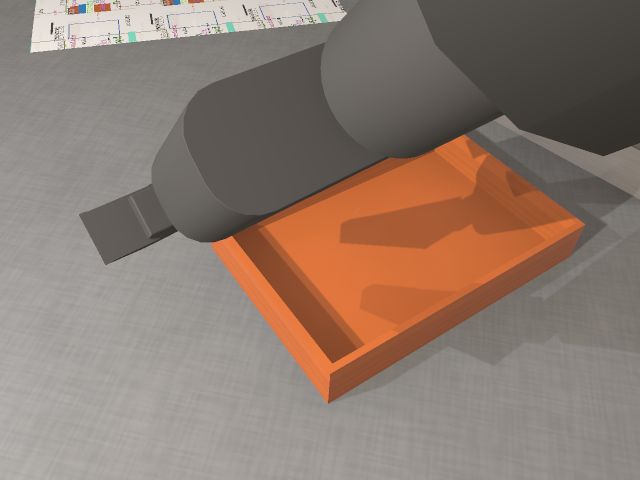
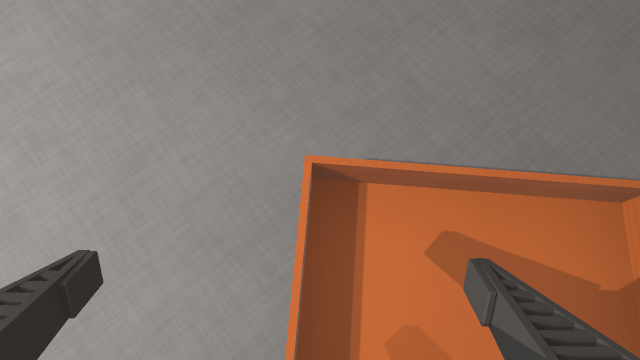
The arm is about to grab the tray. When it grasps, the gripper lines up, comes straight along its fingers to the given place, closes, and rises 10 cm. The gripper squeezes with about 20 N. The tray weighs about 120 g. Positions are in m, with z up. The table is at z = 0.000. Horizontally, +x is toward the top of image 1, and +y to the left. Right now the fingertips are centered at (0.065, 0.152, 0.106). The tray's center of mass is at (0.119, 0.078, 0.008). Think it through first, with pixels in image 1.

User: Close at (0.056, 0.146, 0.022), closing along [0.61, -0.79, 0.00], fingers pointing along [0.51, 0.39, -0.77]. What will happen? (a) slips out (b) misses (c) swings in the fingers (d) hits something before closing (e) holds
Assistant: Open fingertips: (186, 363) and (357, 264)
Their height above the table: 0.022 m
Way in: clear.
The fingers overlap it by 0.012 m from their tips.
Width at the pads: 0.004 m
Once gripped, the pads press on it head-on.
Weight: about 120 g
Center of mass: (392, 243)
The pads can hold that.
Answer: e
